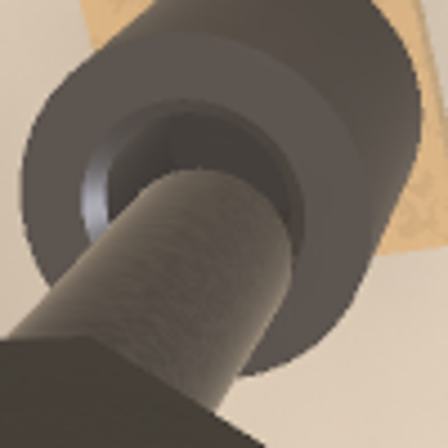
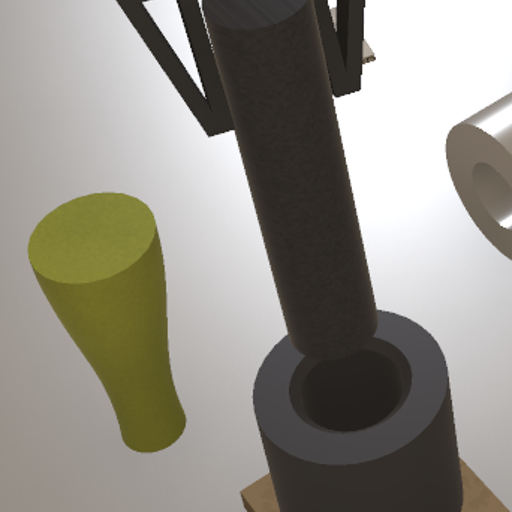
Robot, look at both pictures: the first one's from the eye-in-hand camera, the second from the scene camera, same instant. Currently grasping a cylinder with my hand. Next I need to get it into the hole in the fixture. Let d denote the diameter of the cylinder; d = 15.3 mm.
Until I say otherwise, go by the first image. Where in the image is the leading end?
(204, 255)
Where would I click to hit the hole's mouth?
(192, 211)
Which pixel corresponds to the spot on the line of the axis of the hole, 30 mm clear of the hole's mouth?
(95, 337)
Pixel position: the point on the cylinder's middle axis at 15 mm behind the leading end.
(158, 317)
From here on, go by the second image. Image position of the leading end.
(333, 324)
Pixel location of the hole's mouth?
(350, 383)
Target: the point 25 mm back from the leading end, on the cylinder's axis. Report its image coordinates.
(309, 221)
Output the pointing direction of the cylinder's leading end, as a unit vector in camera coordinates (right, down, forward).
[0.07, 0.77, 0.63]
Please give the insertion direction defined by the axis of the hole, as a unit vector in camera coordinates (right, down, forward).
[0.04, 0.78, 0.63]
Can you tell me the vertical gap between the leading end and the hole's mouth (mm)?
11.3
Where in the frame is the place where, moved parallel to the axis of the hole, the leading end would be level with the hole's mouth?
(341, 367)
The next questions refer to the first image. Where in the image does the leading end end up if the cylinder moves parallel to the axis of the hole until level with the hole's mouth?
(234, 212)
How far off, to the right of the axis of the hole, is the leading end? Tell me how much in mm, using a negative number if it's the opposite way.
3.9
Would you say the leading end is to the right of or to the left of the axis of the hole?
Right
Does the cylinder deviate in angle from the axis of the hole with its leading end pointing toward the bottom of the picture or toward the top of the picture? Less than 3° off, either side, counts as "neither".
neither
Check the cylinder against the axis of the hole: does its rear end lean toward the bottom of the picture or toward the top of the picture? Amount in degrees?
1° up
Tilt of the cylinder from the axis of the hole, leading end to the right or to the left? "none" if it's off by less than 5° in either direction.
none
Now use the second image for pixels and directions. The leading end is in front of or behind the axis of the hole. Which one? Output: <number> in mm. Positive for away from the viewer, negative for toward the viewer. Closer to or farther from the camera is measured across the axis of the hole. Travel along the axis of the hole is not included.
3.9
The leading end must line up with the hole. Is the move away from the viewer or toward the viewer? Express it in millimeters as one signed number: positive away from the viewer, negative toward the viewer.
-3.9
